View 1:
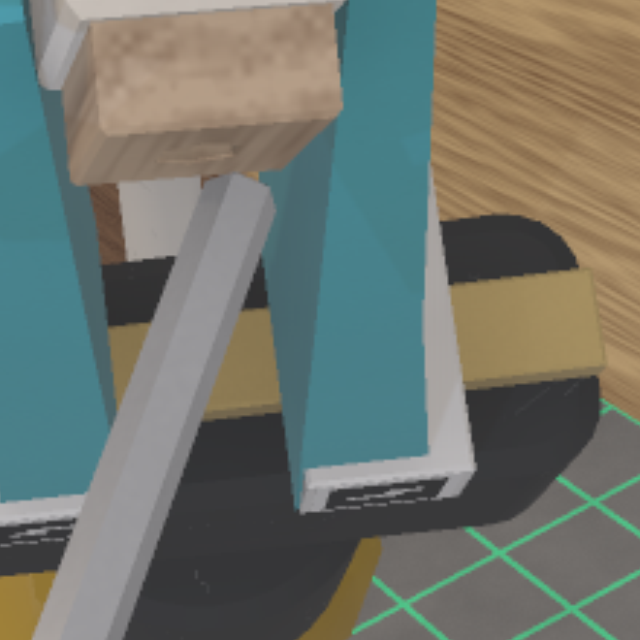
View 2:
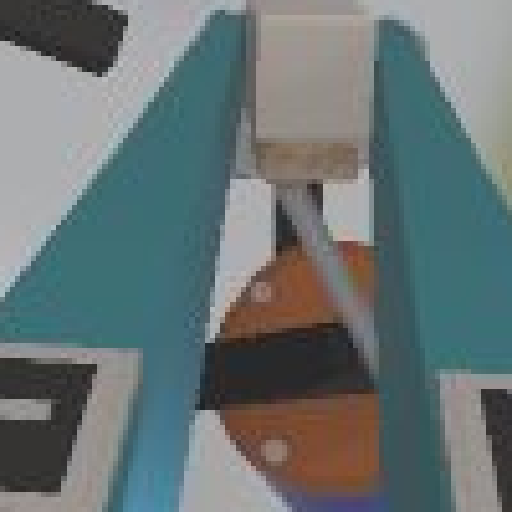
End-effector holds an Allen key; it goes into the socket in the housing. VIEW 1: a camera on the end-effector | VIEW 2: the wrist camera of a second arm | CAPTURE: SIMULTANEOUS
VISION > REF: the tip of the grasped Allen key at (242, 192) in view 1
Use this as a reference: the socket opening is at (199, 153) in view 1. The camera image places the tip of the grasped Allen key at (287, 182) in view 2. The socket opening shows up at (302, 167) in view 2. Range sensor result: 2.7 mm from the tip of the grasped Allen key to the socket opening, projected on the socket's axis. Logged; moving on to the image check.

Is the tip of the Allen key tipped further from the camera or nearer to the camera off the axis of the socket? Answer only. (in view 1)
further
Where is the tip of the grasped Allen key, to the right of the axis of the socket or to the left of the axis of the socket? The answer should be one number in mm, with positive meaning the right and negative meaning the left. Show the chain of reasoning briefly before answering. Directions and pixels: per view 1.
Tip at (242, 192), socket at (199, 153)
Gap along the axis ≈ 2.7 mm
Pushed straight in, it lands at (237, 145)
Its miss has a component of 39.0 px to the right
Scale that way ≈ 17.64 px/mm
Offset = 39.0 / 17.64 = 2.2 mm
=> +2.2
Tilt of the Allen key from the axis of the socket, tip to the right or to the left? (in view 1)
right
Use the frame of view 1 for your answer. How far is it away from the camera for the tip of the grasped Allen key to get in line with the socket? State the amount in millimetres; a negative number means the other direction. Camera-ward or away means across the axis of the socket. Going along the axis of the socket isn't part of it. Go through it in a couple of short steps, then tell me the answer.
Tip at (242, 192), socket at (199, 153)
Gap along the axis ≈ 2.7 mm
Pushed straight in, it lands at (237, 145)
Its miss has a component of 3.9 px nearer to the camera
Scale that way ≈ 3.51 px/mm
Offset = 3.9 / 3.51 = 1.1 mm
=> +1.1
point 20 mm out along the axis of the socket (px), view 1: (231, 495)
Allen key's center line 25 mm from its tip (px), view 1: (103, 569)
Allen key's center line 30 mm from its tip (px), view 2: (356, 315)
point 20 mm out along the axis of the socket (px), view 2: (297, 299)
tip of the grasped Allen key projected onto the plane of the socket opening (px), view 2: (287, 163)
